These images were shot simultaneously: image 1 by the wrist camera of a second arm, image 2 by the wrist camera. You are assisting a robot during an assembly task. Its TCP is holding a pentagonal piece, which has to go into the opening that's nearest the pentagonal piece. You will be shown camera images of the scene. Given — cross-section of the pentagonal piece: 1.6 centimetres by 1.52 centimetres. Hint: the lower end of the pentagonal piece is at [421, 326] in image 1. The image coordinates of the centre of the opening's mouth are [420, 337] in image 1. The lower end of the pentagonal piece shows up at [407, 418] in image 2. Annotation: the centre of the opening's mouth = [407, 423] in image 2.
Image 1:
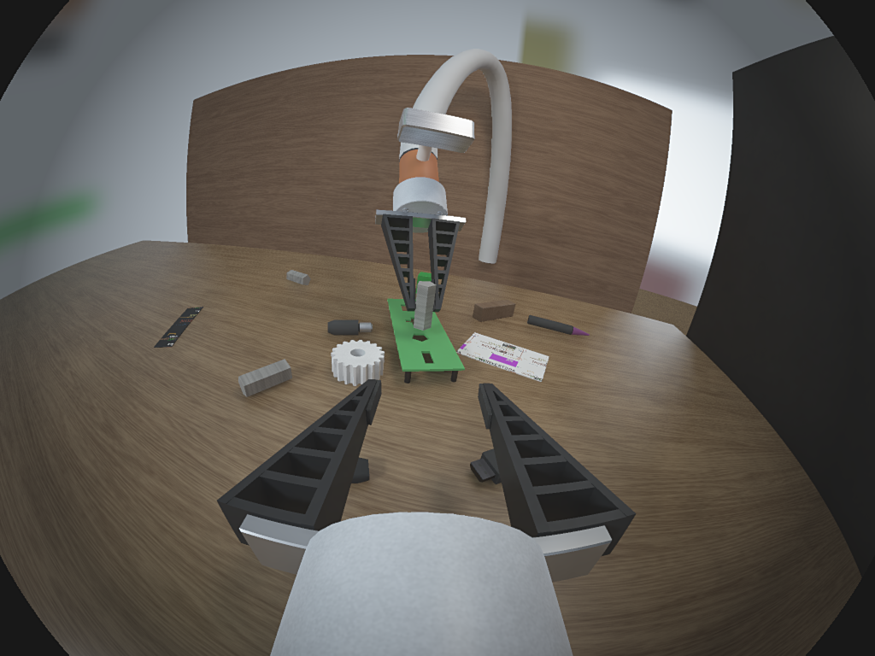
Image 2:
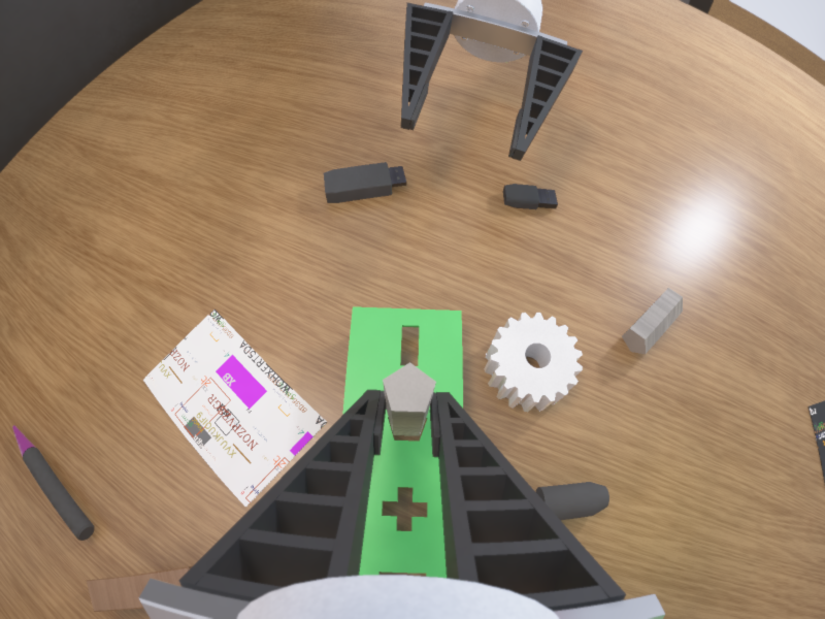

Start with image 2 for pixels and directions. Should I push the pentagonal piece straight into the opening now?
Yes. It's lined up and straight, so guide it straight in.
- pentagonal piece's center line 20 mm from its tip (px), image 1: [423, 305]
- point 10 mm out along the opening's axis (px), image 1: [421, 327]
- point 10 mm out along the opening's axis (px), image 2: [407, 418]
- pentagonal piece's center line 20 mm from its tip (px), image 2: [408, 405]
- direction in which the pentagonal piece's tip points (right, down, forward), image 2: [-0.04, 0.44, 0.90]
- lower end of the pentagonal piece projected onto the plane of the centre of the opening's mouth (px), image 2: [406, 424]
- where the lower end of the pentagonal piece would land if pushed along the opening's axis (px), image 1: [420, 337]
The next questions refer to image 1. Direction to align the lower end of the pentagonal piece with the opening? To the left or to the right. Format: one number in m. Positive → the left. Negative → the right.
0.000
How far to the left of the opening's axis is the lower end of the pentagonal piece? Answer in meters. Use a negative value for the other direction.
0.000
